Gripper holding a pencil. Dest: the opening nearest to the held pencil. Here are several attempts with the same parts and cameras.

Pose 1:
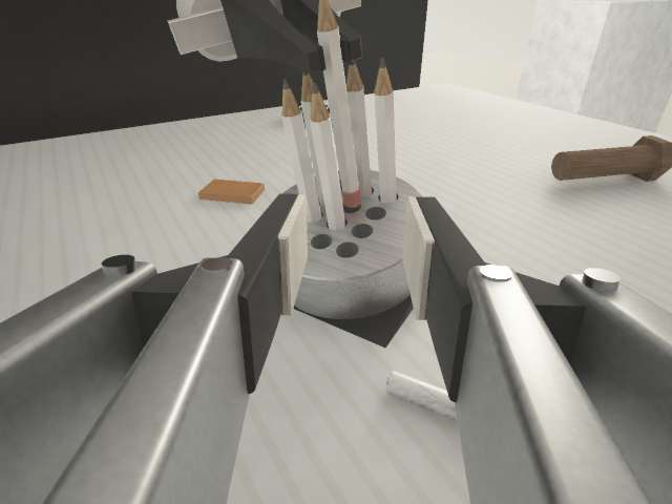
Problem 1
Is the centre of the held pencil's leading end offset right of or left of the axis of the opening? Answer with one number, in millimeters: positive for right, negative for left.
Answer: +1.4
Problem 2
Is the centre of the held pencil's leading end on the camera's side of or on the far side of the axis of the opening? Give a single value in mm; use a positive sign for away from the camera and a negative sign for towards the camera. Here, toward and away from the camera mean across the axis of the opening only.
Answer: +0.5
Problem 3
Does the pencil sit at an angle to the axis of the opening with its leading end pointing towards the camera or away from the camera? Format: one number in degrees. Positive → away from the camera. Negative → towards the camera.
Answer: -1
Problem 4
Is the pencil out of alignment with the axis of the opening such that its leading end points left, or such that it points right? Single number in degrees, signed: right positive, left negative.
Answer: +1
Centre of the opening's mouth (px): (350, 206)

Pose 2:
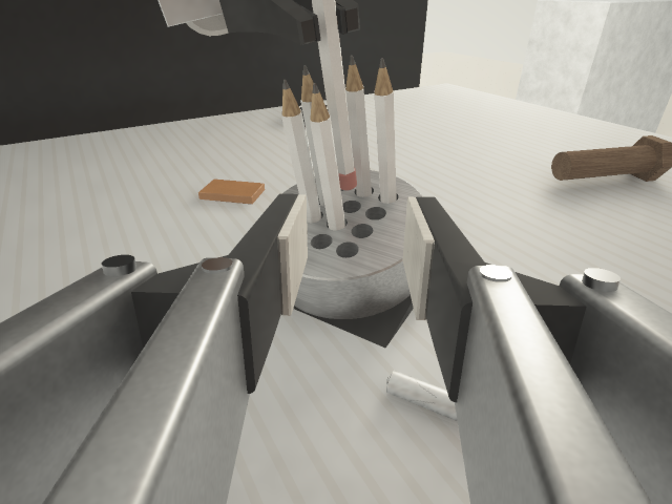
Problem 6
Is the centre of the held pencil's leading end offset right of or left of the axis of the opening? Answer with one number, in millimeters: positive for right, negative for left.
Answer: -0.3
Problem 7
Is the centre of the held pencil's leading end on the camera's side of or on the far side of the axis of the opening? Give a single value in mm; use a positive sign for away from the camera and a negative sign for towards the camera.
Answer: -0.1
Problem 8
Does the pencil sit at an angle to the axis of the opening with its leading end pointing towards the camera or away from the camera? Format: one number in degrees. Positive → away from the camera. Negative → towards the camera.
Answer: 0
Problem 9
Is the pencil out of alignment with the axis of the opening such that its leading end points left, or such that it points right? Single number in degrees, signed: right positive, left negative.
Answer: 0
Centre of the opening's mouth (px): (350, 206)
